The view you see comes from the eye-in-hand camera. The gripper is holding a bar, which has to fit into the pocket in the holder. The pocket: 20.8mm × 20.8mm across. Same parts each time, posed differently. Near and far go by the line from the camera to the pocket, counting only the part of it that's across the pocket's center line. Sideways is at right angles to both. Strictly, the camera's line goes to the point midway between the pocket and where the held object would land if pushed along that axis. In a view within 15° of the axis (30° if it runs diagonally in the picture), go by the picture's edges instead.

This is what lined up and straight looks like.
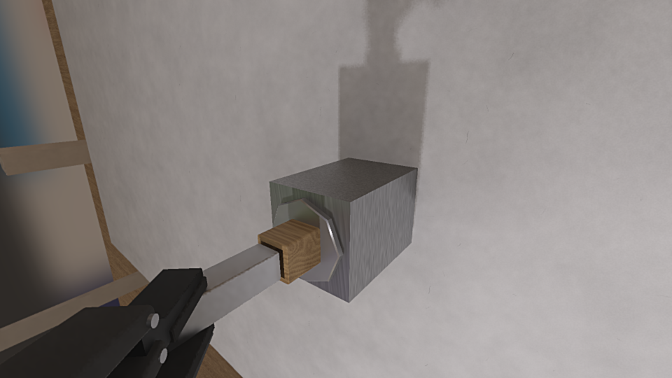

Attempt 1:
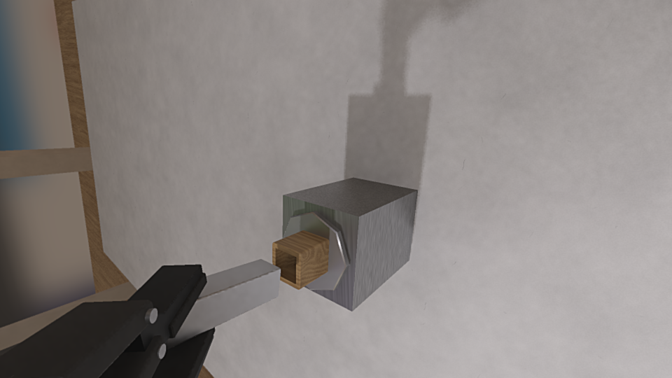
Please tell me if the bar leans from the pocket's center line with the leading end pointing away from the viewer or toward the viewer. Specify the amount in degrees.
away, 4°

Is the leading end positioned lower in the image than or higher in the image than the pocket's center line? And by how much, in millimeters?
lower, 2.0 mm

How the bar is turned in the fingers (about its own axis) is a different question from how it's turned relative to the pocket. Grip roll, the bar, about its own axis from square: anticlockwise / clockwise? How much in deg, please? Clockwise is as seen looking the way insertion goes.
0°

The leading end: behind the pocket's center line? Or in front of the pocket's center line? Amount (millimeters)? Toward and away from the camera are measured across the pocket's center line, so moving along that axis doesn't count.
in front, 2.4 mm
